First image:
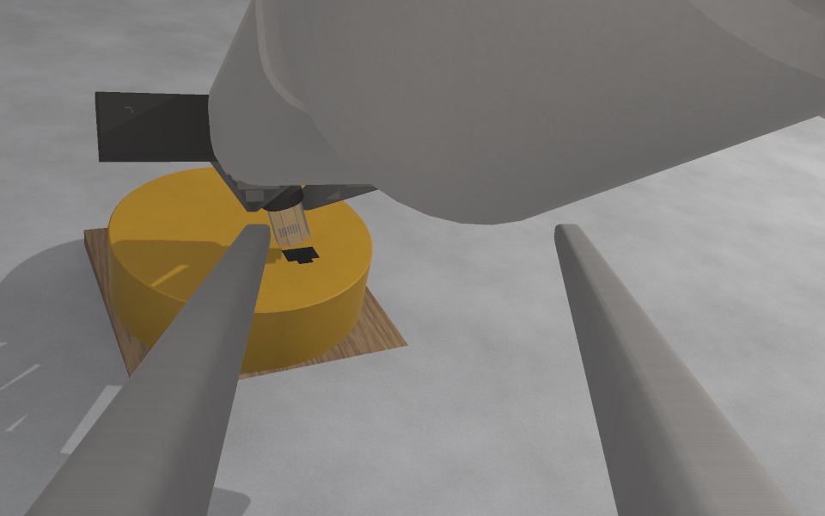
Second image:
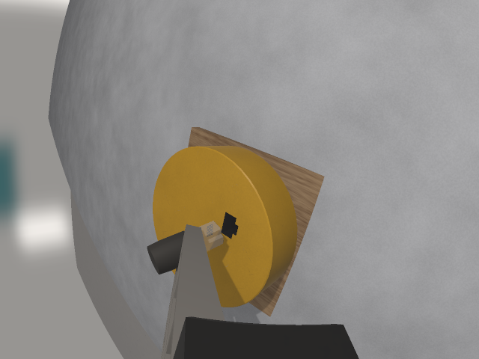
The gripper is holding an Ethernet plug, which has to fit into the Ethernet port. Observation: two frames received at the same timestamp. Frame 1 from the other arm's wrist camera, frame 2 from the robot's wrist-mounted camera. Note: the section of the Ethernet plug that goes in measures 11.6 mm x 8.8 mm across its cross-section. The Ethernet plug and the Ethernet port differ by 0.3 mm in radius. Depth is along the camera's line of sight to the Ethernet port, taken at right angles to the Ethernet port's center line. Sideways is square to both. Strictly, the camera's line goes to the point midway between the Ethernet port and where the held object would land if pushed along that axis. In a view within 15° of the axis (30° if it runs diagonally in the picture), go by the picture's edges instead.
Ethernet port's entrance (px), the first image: (300, 254)
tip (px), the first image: (293, 239)
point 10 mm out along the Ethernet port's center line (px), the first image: (303, 231)
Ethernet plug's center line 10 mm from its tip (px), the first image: (286, 214)
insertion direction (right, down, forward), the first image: [-0.19, 0.81, 0.55]
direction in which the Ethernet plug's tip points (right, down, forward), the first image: [0.16, 0.85, 0.50]
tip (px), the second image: (217, 232)
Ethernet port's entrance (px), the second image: (228, 225)
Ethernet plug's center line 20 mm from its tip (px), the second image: (180, 248)
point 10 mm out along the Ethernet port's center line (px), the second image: (214, 230)
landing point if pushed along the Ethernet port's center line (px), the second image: (225, 229)
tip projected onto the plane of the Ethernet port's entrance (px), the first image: (291, 253)
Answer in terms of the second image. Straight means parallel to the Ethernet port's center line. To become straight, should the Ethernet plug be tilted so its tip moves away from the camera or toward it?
It should be tilted so its tip moves away from the camera.
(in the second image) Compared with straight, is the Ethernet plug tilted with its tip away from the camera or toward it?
It's tilted with its tip toward the camera.
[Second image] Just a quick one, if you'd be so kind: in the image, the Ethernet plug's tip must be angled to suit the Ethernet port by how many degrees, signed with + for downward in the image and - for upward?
+3.0°
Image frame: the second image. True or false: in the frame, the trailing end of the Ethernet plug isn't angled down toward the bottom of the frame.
False
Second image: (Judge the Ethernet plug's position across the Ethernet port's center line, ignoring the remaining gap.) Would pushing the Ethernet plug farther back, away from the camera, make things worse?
Yes
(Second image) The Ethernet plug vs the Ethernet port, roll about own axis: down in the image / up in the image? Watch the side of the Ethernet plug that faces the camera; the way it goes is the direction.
down
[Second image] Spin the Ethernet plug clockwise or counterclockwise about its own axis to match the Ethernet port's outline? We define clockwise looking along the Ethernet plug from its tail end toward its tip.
counterclockwise
